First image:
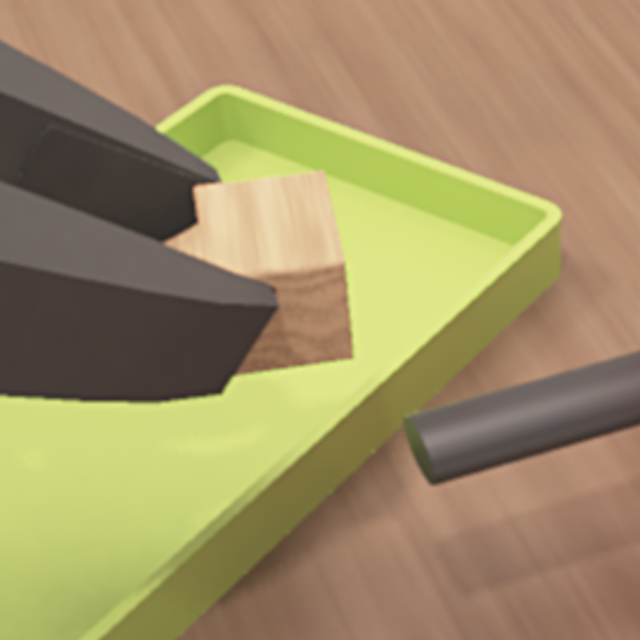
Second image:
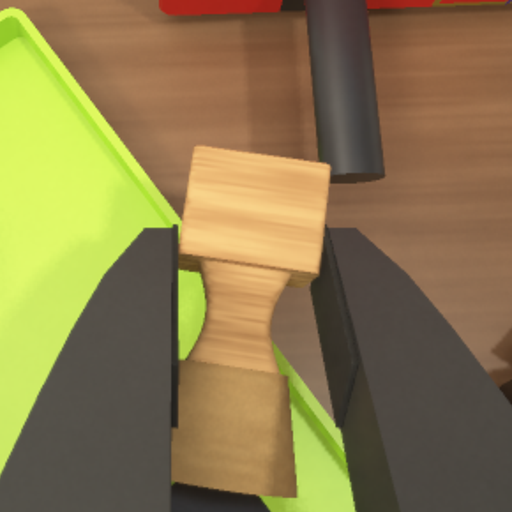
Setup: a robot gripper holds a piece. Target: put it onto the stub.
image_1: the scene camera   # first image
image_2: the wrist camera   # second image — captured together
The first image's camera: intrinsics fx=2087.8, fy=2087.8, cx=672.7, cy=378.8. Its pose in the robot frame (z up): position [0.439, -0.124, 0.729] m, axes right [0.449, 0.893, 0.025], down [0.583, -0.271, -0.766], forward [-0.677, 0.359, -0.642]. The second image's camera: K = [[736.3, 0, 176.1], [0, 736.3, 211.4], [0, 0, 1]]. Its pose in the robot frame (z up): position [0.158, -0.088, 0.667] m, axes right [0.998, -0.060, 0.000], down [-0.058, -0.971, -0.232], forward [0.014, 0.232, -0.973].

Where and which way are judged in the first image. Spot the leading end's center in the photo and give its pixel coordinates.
(339, 264)
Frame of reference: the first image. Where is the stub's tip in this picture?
(419, 450)
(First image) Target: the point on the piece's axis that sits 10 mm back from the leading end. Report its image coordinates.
(277, 272)
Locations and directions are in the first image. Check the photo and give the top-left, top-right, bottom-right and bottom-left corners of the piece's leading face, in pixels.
(323, 167), (345, 261), (355, 363), (334, 267)
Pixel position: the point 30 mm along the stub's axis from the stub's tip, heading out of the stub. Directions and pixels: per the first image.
(236, 503)
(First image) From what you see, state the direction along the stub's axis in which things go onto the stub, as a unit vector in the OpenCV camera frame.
[0.90, -0.26, 0.34]
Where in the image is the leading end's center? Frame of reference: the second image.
(257, 169)
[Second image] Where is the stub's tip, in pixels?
(352, 178)
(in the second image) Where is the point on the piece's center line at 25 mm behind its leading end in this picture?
(241, 292)
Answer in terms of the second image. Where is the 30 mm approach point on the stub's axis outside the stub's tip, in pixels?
(365, 309)
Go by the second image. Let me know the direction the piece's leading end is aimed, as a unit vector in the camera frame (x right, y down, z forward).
[0.15, -0.96, 0.23]
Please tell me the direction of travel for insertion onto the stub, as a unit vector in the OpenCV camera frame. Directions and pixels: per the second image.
[-0.04, -0.97, 0.23]
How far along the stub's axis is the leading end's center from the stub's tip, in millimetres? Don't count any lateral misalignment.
3.4 mm
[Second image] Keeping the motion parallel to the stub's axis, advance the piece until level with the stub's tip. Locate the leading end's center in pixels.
(256, 153)
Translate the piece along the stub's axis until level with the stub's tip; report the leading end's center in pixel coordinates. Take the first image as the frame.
(359, 259)
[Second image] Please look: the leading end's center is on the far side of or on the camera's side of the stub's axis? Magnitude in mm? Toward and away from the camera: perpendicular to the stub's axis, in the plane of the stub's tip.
25.8 mm to the camera's side
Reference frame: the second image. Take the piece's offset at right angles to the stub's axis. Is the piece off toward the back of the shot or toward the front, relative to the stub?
Toward the front
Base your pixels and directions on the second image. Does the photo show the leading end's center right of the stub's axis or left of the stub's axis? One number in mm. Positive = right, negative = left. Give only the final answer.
-19.9
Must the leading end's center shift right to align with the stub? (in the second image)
yes
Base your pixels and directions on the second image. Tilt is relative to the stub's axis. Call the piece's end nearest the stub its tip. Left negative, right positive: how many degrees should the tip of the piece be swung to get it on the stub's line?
-11°
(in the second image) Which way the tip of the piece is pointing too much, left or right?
It points too much to the right.
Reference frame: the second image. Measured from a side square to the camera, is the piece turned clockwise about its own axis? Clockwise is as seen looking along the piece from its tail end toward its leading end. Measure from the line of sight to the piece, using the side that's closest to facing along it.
yes
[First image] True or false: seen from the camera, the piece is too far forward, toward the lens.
False
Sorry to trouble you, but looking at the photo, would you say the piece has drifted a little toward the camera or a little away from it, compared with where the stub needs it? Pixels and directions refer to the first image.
away
